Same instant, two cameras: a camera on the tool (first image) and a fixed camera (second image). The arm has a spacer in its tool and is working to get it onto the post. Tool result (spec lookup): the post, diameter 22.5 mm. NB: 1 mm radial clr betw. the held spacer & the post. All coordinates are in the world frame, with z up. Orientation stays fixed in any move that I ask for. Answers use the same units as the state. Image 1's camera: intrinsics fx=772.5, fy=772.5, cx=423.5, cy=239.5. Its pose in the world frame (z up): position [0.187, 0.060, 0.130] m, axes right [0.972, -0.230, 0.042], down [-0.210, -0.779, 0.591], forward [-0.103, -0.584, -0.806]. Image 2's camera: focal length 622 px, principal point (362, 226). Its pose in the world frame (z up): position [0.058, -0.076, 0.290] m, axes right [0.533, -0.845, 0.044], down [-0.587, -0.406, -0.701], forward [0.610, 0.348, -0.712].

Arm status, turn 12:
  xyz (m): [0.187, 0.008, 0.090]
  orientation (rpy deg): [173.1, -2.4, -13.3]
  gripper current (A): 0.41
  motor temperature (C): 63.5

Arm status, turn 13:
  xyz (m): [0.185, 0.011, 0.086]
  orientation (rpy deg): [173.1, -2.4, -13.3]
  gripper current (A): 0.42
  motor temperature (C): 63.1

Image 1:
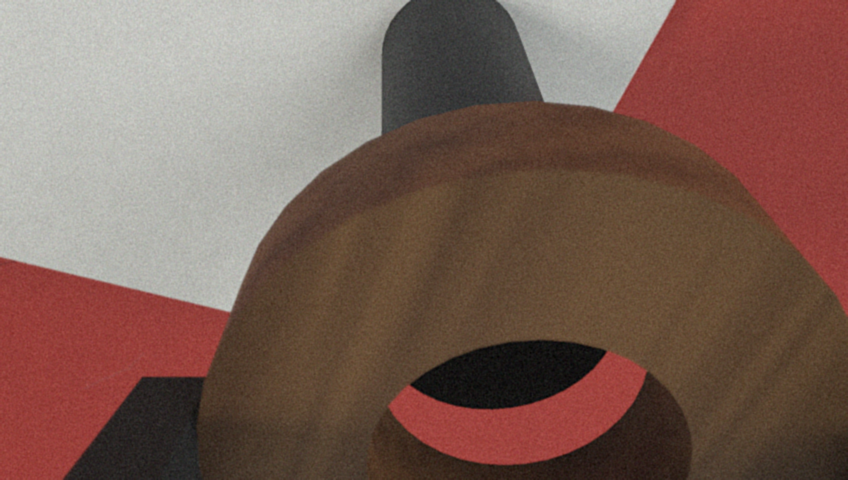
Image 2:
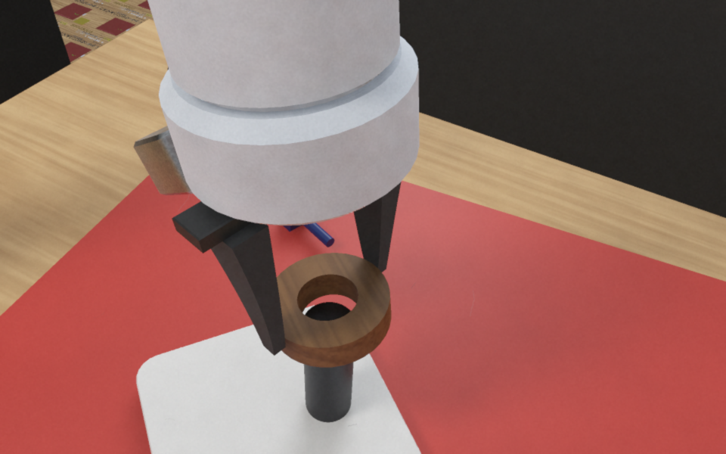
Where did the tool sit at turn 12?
[0.187, 0.008, 0.090]

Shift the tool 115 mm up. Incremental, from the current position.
[0.000, 0.000, 0.115]

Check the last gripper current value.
0.42 A

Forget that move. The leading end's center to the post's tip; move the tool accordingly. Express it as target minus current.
[0.000, 0.001, -0.004]
